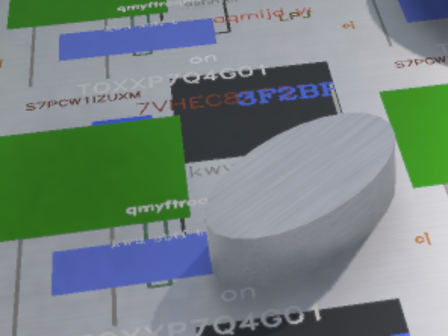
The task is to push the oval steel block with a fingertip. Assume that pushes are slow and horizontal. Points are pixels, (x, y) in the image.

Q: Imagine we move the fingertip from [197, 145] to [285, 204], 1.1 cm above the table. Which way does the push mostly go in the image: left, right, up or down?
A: right

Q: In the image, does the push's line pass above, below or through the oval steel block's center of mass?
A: Below it

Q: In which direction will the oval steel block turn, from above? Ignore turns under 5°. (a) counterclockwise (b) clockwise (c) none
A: a
